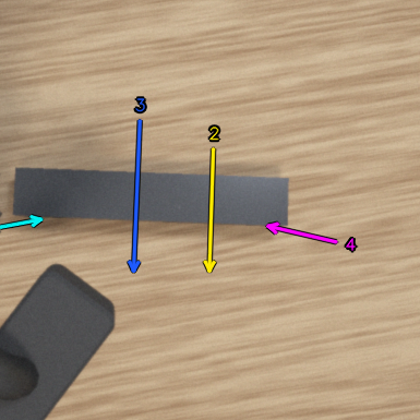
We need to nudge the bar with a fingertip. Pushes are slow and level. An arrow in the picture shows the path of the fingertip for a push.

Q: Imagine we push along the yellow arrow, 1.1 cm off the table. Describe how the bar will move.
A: It slides, and turns clockwise by about 40° (seen from above).
